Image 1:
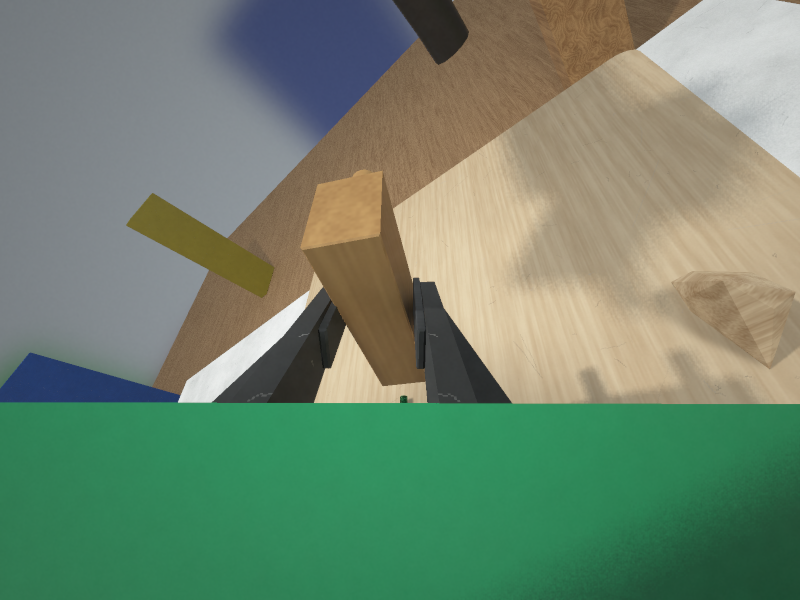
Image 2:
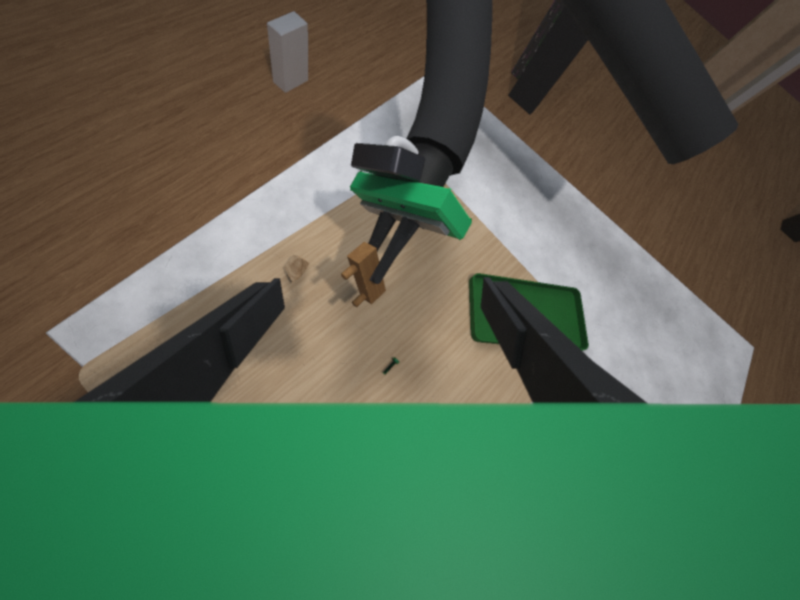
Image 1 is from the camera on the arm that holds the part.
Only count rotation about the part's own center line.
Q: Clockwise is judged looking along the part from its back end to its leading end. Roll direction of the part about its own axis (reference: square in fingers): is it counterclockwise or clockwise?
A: Counterclockwise
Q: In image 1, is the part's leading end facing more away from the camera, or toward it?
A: Away
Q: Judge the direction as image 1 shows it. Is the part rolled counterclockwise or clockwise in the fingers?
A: Counterclockwise
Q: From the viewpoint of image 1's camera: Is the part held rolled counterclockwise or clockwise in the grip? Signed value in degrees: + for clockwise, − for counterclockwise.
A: -11
